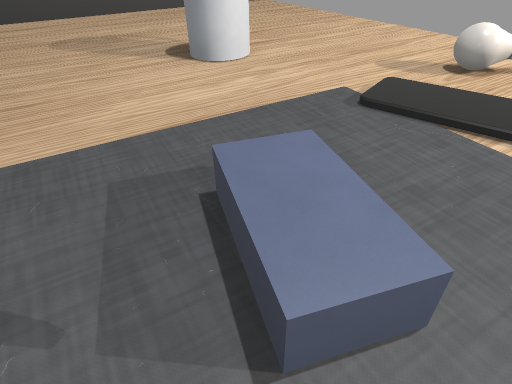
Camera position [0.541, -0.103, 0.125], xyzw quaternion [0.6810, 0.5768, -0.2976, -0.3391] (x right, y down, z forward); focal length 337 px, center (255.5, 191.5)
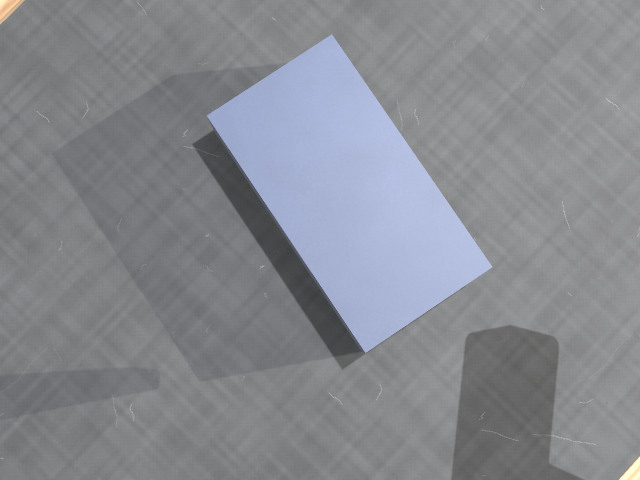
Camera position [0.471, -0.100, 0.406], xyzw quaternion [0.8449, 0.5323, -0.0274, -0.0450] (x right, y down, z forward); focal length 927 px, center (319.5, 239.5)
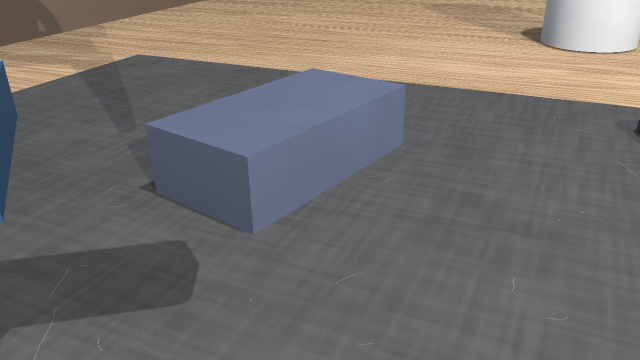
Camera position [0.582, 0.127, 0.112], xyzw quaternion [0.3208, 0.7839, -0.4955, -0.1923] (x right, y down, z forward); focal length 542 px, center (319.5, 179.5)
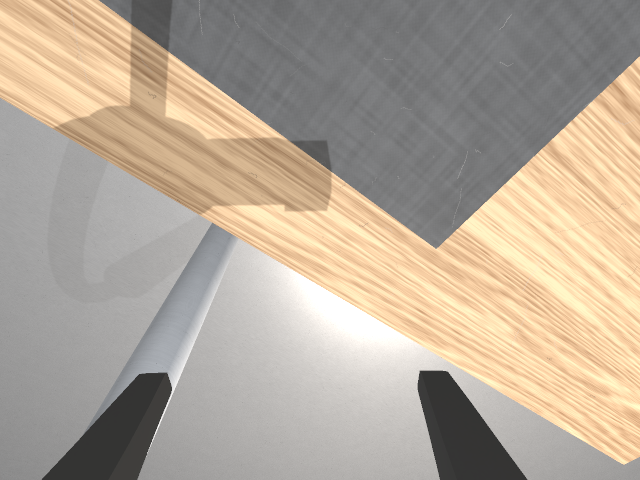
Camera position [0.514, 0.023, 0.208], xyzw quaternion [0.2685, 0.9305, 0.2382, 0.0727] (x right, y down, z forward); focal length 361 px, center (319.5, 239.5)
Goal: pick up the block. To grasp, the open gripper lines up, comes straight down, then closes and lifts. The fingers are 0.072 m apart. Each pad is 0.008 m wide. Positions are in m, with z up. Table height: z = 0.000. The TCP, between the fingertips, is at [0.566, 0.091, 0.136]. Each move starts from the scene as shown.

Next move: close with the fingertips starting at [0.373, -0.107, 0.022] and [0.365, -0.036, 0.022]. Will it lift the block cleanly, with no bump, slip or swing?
Yes

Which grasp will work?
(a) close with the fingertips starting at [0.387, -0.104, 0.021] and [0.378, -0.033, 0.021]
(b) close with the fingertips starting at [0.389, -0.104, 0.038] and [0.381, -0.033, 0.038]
(a)

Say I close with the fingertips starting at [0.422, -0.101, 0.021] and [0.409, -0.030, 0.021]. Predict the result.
It's held firmly, and lifts cleanly.

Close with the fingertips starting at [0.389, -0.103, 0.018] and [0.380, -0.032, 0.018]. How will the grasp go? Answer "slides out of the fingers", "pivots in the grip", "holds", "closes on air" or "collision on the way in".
holds

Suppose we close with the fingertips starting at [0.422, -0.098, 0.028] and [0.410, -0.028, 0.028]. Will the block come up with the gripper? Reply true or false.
true

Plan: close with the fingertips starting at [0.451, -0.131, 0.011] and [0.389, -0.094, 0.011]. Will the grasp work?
No

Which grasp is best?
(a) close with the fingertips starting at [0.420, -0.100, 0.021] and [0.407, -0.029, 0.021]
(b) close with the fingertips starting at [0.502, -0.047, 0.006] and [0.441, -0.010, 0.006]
(a)
